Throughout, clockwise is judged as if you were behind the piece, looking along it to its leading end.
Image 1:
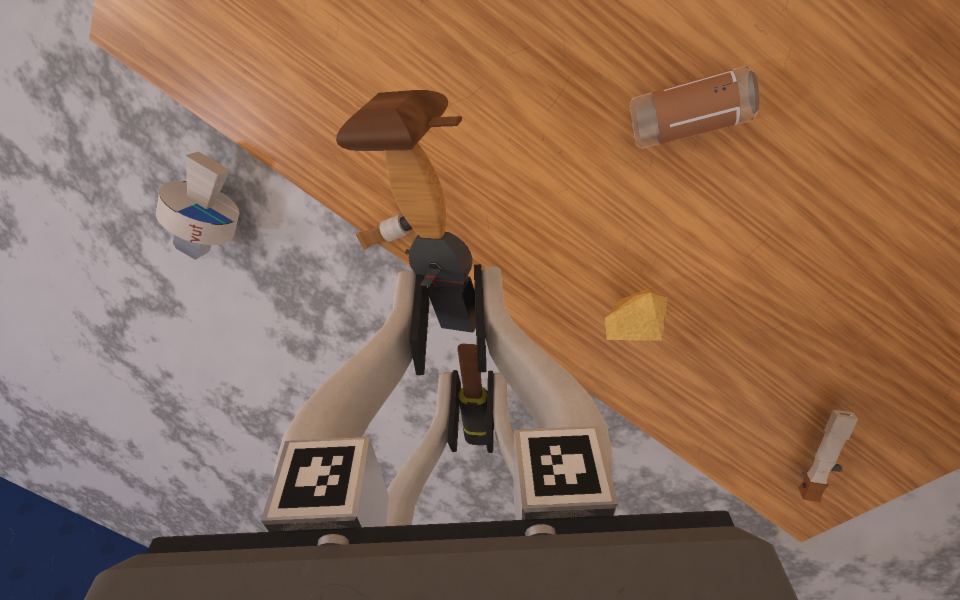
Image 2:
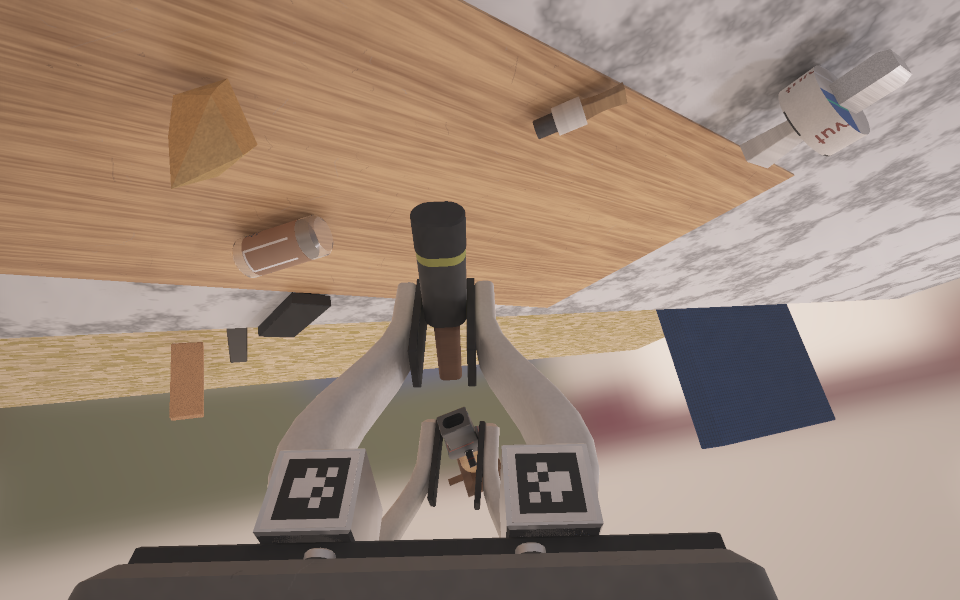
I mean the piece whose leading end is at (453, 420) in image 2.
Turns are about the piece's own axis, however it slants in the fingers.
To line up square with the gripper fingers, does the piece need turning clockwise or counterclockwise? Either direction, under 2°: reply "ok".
counterclockwise

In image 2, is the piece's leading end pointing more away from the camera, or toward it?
toward

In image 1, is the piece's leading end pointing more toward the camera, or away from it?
away
